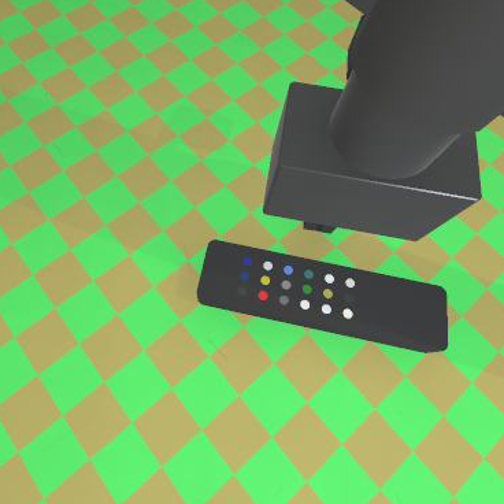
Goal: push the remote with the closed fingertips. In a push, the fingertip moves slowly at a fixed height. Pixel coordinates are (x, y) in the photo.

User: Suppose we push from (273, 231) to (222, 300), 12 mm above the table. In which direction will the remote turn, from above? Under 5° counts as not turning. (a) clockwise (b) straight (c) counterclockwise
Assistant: c
